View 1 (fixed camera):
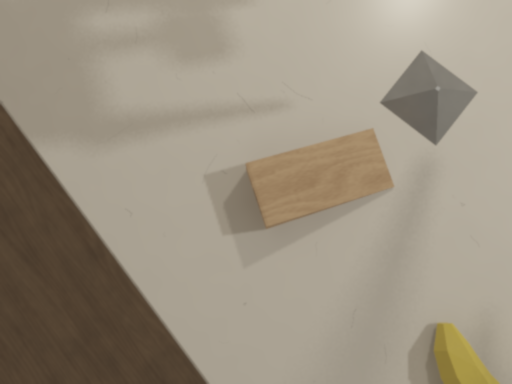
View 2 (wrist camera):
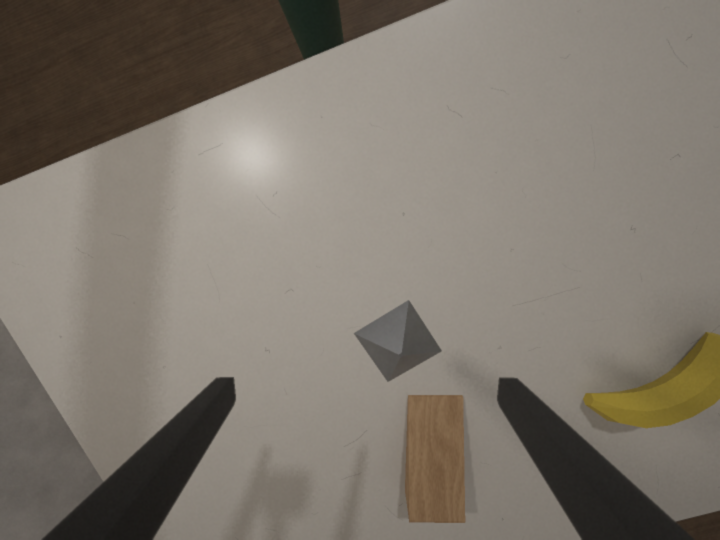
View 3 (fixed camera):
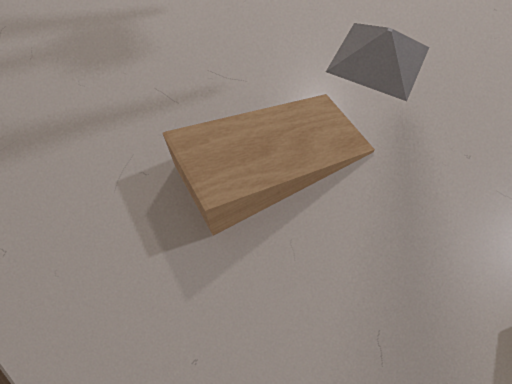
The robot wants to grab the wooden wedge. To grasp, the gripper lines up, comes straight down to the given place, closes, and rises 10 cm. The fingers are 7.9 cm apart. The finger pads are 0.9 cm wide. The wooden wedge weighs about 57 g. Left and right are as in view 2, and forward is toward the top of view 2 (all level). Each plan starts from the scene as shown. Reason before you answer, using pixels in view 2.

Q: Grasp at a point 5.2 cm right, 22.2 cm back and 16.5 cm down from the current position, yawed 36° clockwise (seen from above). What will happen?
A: Open fingertips: (385, 477) and (451, 517)
Their height above the table: 1.3 cm
Way in: clear.
The fingers overlap it by 1.9 cm from their tips.
They meet a corner or a slope.
That's too steep for friction to hold.
Answer: It slips out as the fingers close.

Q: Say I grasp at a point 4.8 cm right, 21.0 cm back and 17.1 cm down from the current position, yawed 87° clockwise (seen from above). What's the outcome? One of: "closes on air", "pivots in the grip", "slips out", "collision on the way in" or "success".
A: Open fingertips: (413, 445) and (414, 514)
Their height above the table: 0.7 cm
Way in: a finger hits the wooden wedge at (410, 453).
Answer: collision on the way in

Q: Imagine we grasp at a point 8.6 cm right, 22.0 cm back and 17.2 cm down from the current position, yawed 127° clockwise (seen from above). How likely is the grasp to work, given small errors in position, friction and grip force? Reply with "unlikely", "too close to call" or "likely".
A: Open fingertips: (427, 515) and (480, 462)
Their height above the table: 0.6 cm
Way in: clear.
The fingers overlap it by 2.6 cm from their tips.
They meet a corner or a slope.
That's too steep for friction to hold.
Answer: unlikely

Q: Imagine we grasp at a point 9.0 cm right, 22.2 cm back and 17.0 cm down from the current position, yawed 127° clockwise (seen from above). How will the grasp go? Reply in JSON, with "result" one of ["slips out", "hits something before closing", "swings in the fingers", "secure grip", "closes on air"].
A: Open fingertips: (431, 519) and (484, 465)
Their height above the table: 0.8 cm
Way in: clear.
The fingers overlap it by 2.4 cm from their tips.
They meet a corner or a slope.
That's too steep for friction to hold.
Answer: {"result": "slips out"}

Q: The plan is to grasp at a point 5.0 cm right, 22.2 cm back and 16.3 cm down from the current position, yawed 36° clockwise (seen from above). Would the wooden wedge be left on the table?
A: Open fingertips: (383, 478) and (449, 519)
Their height above the table: 1.5 cm
Way in: clear.
The fingers overlap it by 1.7 cm from their tips.
They meet a corner or a slope.
That's too steep for friction to hold.
Answer: Yes
